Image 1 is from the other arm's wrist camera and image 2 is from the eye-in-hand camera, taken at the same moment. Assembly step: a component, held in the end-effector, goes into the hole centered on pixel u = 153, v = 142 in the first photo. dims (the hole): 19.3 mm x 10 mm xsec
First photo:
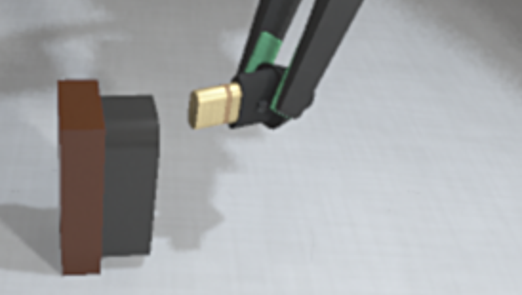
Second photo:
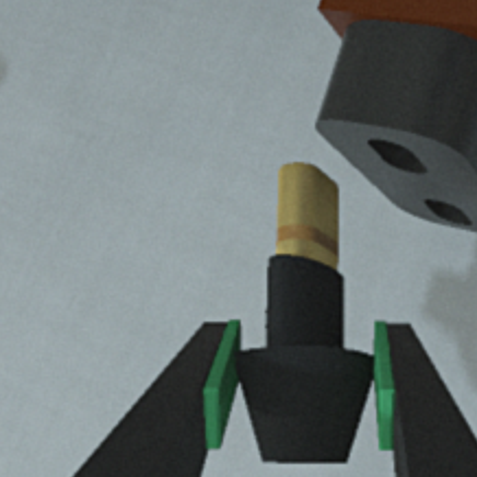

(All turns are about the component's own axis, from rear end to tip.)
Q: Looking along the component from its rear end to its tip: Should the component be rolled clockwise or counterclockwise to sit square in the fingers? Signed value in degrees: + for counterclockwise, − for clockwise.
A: -22.2
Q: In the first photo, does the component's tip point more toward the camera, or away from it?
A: Toward
